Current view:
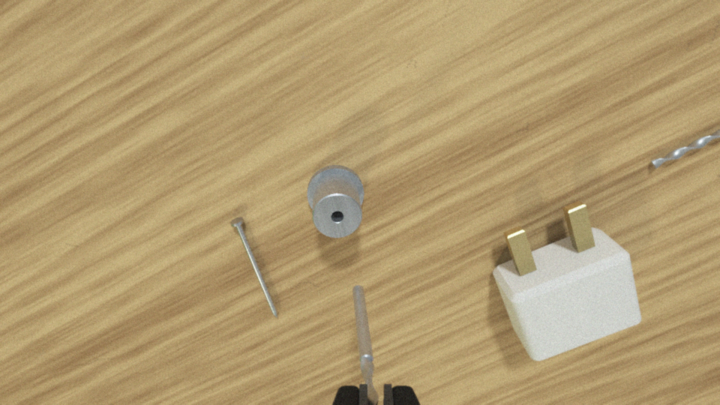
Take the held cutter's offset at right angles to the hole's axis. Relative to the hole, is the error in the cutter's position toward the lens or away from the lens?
Away from the lens
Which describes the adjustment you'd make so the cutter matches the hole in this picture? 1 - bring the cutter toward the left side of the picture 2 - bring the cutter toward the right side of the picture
1
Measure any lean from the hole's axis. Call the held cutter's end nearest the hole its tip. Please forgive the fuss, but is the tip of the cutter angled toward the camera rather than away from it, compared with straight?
Yes
